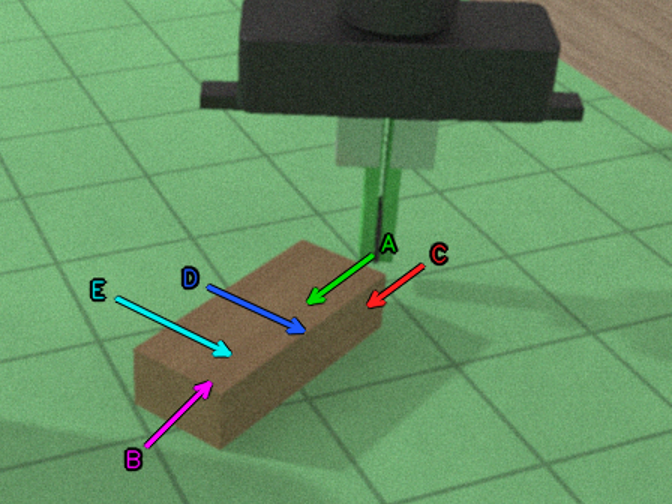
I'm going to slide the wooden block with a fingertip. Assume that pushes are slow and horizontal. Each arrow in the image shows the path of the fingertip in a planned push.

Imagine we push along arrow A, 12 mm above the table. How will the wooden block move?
It slides along with almost no turn.
